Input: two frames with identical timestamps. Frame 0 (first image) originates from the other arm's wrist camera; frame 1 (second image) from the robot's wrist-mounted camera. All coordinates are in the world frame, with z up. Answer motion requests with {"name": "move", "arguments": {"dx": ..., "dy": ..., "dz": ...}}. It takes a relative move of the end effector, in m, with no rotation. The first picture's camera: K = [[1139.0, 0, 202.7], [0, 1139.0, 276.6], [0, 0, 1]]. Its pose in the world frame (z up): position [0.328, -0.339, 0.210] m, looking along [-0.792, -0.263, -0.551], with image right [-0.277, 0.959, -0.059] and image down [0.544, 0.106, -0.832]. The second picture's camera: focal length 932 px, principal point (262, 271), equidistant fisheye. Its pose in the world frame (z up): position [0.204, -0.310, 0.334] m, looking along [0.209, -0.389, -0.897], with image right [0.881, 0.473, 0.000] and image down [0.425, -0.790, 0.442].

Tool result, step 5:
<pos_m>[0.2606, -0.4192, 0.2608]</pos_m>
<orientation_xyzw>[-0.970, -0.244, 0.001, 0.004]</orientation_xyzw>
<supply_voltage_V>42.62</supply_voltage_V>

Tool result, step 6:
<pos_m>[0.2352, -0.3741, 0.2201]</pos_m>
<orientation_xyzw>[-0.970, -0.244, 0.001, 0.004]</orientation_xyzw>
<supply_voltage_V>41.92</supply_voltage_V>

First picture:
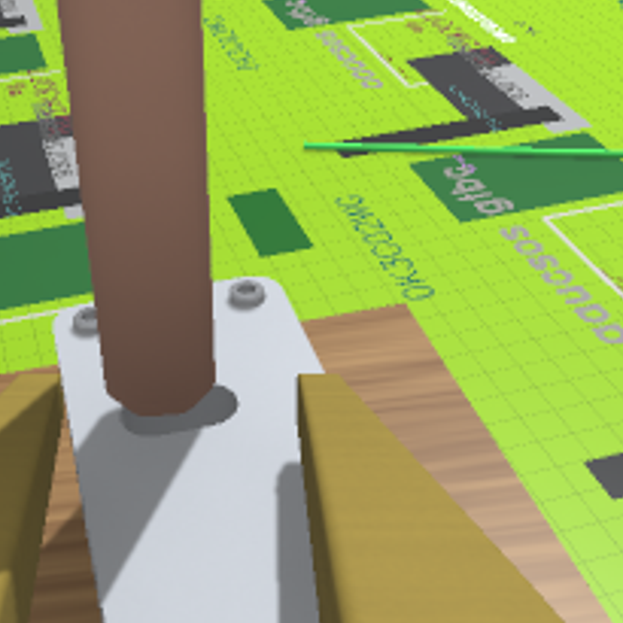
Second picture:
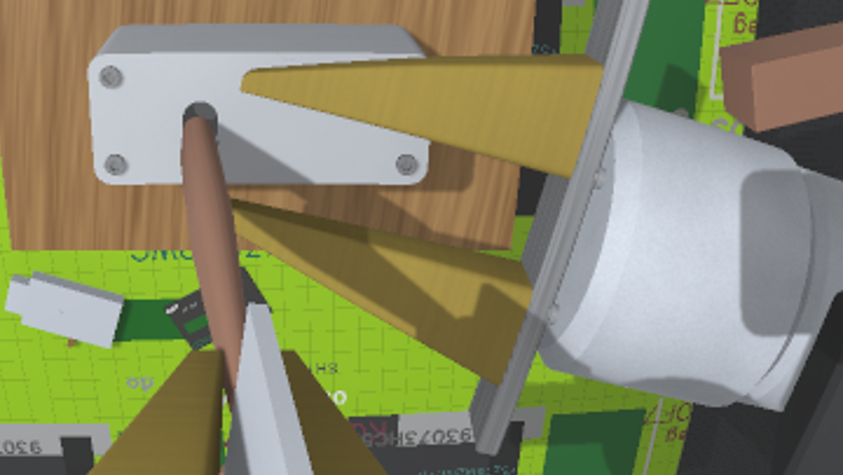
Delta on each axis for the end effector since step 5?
[-0.0254, 0.0451, -0.0407]
